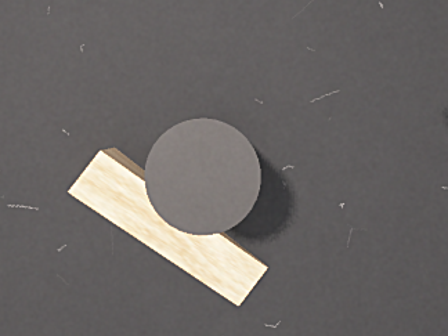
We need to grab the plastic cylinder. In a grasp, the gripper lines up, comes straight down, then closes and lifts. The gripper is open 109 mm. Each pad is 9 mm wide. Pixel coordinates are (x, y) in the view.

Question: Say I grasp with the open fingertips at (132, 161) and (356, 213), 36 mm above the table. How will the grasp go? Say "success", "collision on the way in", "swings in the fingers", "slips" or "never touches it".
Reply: success
